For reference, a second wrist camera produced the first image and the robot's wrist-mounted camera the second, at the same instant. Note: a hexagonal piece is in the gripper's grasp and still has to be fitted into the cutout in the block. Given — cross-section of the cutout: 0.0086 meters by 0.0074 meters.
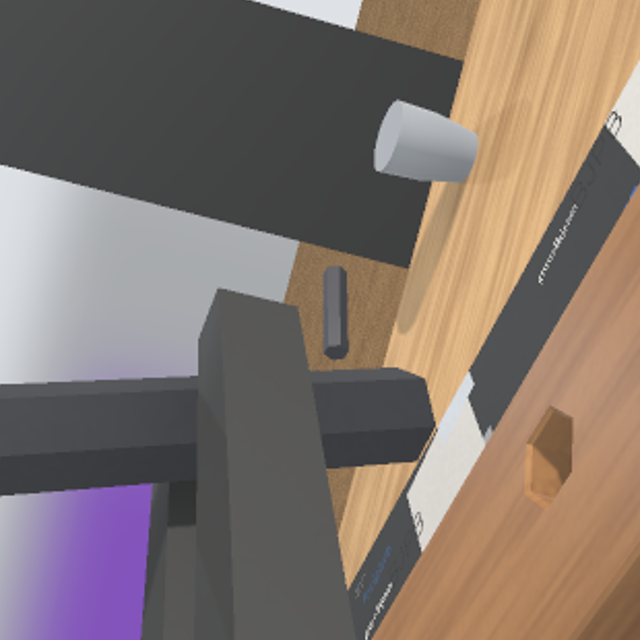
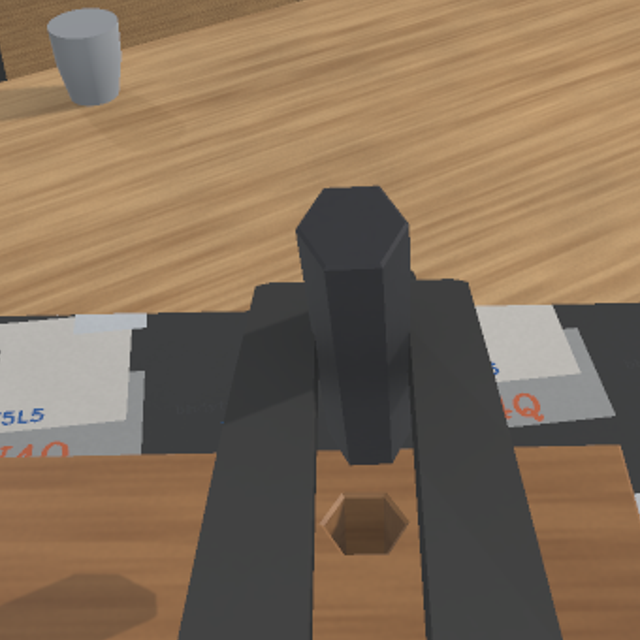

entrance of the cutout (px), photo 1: (548, 456)
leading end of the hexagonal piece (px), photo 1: (409, 413)
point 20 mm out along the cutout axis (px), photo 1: (329, 405)
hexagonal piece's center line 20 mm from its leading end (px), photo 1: (194, 427)
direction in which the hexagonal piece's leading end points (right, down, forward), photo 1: [0.91, 0.00, 0.42]
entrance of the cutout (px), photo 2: (364, 522)
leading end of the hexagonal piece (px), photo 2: (369, 431)
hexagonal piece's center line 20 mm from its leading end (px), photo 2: (361, 335)
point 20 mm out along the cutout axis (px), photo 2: (361, 383)
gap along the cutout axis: 13.1 mm
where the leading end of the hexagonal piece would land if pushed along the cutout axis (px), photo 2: (371, 518)
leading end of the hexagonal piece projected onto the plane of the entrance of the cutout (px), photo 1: (550, 446)
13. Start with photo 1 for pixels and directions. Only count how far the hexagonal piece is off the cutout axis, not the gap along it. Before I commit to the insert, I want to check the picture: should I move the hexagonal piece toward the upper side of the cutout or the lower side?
Move it toward the lower side in the picture.
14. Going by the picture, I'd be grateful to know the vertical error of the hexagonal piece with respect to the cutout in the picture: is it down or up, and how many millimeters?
Up, 0.9 mm
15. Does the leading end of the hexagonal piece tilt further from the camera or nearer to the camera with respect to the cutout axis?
further
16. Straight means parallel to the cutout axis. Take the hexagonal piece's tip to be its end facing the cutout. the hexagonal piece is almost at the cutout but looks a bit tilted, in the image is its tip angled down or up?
its tip is angled up.
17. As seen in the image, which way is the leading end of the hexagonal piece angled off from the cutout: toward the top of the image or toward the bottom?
top
